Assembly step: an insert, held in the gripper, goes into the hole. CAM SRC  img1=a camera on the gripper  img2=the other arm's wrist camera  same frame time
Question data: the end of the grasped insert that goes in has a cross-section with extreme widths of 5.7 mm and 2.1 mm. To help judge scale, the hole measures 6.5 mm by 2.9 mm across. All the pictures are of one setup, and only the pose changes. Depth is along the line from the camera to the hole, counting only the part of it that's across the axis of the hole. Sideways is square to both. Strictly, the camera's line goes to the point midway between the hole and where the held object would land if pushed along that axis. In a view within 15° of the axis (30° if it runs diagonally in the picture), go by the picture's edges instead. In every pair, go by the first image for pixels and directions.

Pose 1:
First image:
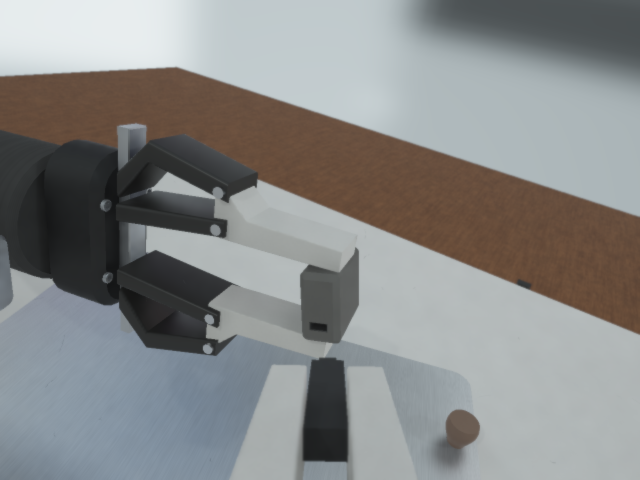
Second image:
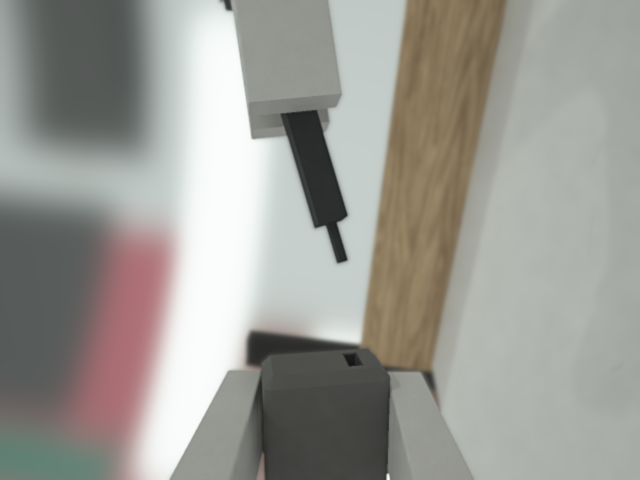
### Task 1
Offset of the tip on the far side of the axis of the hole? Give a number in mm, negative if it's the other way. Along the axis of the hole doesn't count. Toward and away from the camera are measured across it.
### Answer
-5

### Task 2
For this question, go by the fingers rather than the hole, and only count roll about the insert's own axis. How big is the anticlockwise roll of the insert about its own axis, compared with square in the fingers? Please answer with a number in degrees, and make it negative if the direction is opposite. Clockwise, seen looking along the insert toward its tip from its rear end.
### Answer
0.0

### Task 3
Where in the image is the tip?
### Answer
(327, 360)

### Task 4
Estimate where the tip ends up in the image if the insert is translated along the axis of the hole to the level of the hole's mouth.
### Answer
(343, 329)

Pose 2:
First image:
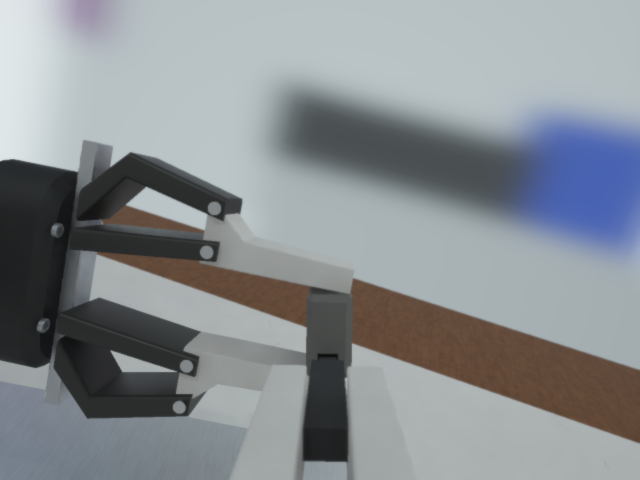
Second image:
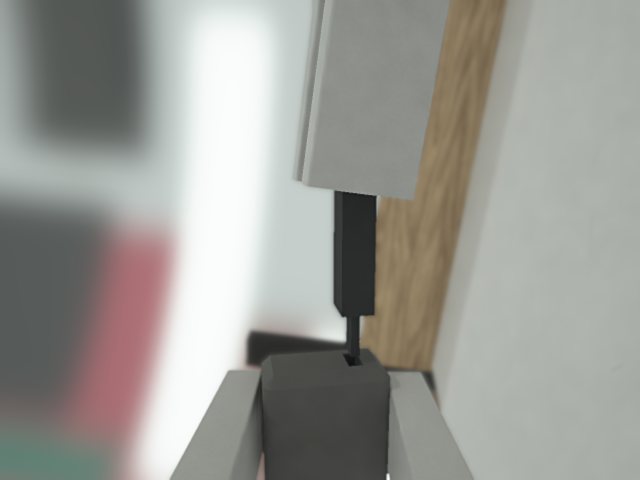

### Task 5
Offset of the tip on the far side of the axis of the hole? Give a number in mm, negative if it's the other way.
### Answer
0

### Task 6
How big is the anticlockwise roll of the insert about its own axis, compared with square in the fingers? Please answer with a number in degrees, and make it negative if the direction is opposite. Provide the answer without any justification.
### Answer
0.0

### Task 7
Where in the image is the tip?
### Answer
(327, 360)

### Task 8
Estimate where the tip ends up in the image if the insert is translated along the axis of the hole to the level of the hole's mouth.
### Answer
(327, 358)

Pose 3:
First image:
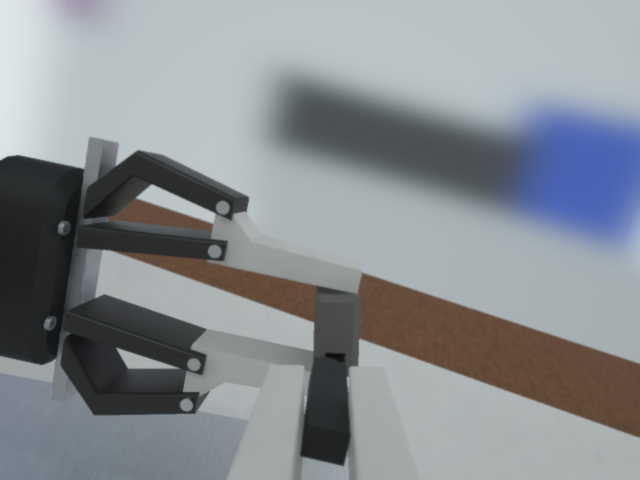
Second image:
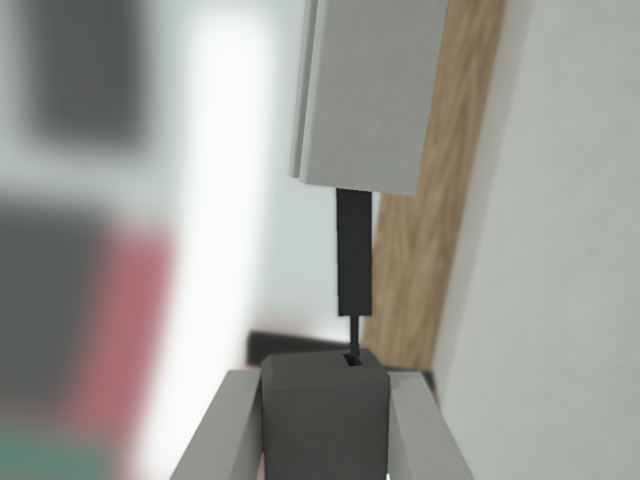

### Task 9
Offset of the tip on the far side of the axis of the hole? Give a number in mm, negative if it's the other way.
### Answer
0

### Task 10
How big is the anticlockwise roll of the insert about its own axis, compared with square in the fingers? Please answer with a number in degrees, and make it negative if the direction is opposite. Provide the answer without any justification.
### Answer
-12.0

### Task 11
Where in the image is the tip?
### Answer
(327, 360)

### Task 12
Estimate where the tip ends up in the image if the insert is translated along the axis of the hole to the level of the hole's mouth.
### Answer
(327, 357)

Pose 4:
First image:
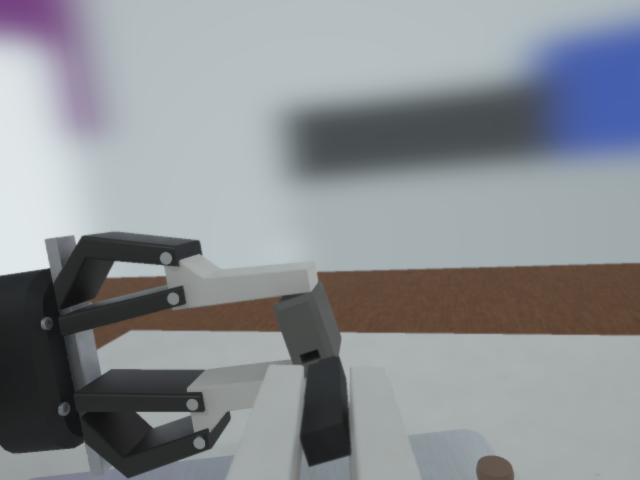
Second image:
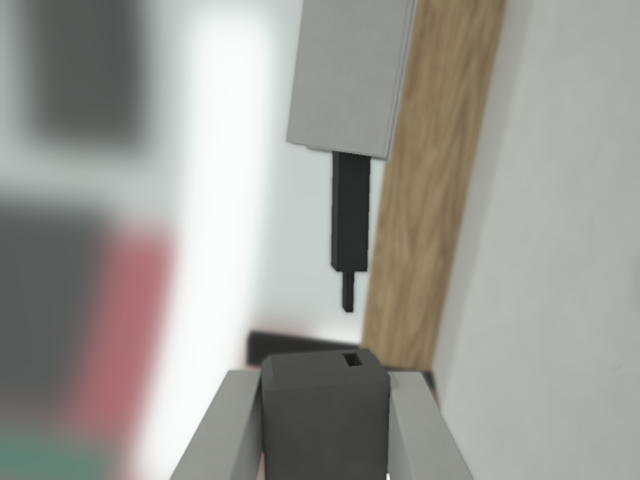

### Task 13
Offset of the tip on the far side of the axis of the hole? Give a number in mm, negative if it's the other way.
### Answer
-4

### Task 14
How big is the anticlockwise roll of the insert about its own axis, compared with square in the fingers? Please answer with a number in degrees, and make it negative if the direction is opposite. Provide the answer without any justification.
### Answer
18.0

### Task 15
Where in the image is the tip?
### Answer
(327, 360)

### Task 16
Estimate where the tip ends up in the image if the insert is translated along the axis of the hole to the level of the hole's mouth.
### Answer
(329, 351)
